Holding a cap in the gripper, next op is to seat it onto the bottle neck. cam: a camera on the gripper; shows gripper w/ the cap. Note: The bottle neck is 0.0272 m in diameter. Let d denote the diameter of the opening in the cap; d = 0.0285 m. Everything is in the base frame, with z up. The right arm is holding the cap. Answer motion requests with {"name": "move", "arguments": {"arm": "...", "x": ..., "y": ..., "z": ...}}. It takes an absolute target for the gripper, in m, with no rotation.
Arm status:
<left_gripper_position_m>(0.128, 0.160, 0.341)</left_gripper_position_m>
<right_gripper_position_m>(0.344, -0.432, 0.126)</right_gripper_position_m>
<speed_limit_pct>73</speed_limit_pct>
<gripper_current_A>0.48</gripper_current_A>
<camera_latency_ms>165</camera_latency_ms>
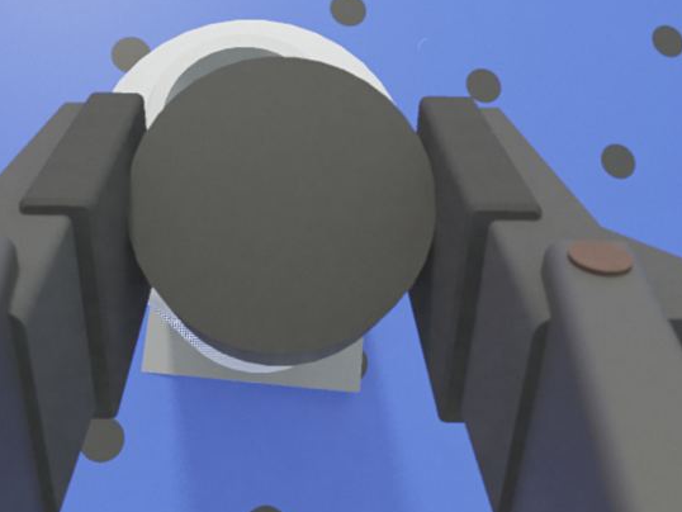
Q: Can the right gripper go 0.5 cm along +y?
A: {"name": "move", "arguments": {"arm": "right", "x": 0.344, "y": -0.427, "z": 0.126}}
